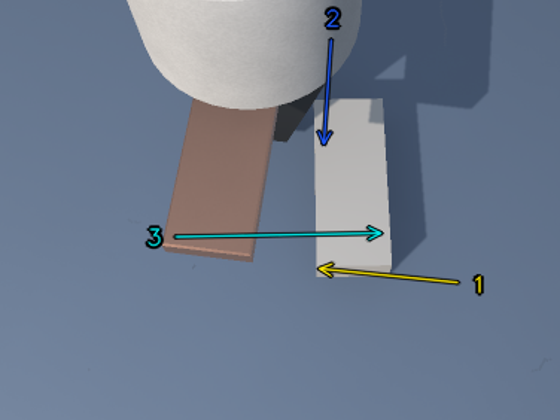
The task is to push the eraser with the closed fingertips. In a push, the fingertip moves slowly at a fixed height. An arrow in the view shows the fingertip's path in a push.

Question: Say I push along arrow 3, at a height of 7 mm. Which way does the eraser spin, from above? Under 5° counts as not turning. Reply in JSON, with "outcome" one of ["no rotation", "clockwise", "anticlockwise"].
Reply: {"outcome": "anticlockwise"}

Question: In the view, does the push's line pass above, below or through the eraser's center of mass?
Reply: Below it

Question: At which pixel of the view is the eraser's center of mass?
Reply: (350, 186)

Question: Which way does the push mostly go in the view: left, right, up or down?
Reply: right
